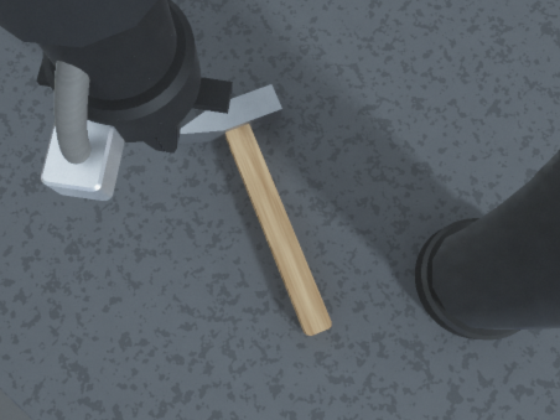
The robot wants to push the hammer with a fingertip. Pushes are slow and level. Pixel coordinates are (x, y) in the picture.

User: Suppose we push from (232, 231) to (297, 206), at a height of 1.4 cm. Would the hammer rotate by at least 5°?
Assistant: Yes.
